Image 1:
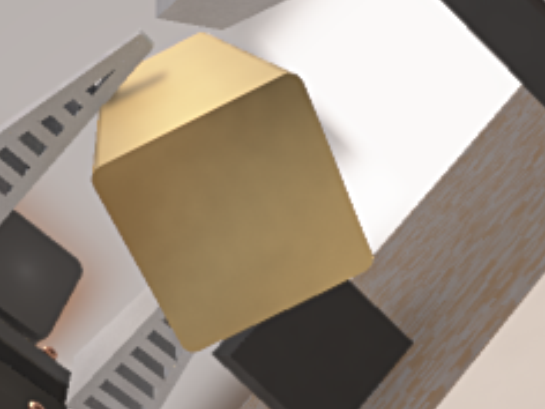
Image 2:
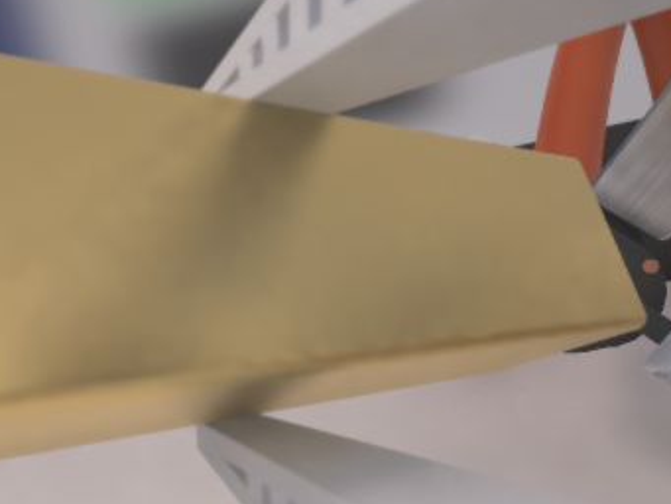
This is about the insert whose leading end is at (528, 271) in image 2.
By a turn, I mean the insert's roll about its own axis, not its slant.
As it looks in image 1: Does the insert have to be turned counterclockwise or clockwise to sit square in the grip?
Counterclockwise
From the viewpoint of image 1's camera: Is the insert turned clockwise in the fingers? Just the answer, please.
Yes
